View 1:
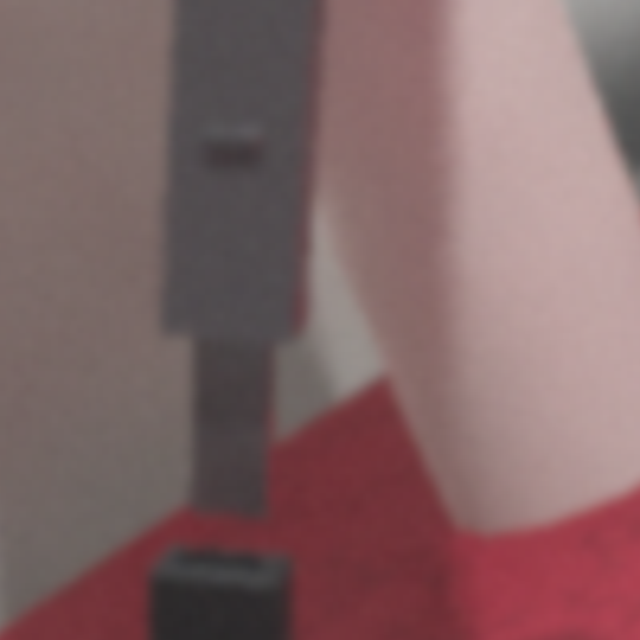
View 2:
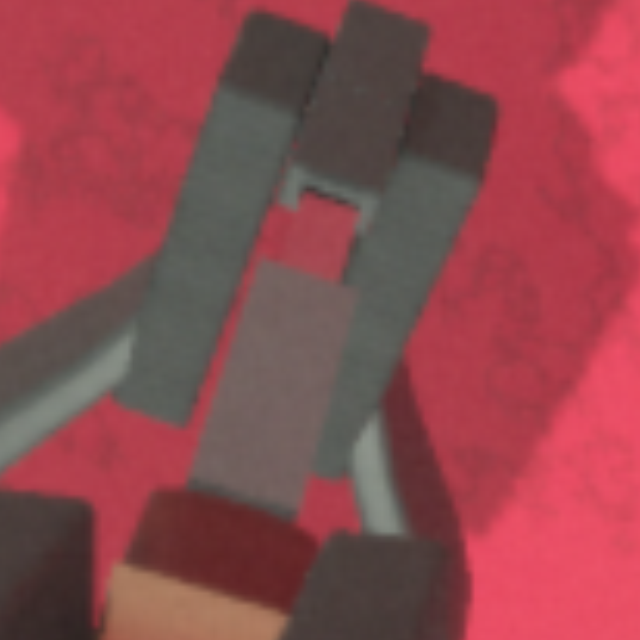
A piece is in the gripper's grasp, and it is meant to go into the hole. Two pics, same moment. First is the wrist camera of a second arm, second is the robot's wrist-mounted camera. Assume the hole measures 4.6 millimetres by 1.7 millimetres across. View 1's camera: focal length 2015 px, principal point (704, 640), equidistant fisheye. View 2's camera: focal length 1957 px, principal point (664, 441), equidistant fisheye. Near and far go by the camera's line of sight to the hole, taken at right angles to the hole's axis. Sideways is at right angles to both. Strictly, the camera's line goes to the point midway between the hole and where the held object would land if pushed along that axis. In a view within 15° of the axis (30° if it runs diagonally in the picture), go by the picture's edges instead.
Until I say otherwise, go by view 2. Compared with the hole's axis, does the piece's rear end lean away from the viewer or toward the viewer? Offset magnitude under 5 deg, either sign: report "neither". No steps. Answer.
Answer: neither

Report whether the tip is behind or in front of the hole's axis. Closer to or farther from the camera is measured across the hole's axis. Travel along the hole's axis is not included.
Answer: in front

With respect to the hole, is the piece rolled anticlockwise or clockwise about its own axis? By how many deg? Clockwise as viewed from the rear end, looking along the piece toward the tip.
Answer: Hard to tell from this view: somewhere between 15 deg clockwise and 18 deg anticlockwise. A closer look or another angle would help.

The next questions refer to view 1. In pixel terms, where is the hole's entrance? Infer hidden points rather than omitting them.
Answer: (222, 560)

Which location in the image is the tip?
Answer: (230, 512)

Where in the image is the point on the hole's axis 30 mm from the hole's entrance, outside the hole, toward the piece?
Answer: (243, 14)

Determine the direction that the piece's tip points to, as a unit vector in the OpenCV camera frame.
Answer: [-0.10, 0.93, 0.35]

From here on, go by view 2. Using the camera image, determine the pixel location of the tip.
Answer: (329, 208)

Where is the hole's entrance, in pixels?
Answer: (328, 201)

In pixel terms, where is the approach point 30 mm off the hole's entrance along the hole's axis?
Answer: (241, 488)

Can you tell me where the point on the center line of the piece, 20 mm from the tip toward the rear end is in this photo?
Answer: (272, 394)

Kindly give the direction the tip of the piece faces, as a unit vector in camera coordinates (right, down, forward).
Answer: [0.06, -0.70, 0.71]

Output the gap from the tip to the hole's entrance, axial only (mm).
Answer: 2.4

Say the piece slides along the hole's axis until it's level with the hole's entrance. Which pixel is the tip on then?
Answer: (335, 189)

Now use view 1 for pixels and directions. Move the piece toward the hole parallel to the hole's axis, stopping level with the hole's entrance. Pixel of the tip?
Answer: (229, 552)
